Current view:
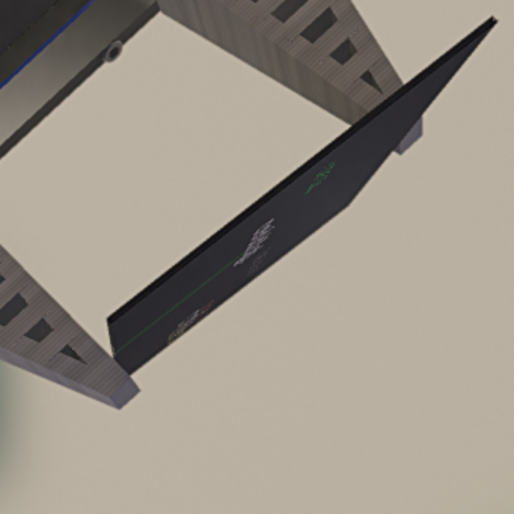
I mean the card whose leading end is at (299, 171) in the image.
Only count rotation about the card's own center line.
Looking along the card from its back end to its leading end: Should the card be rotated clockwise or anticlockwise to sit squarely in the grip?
Clockwise
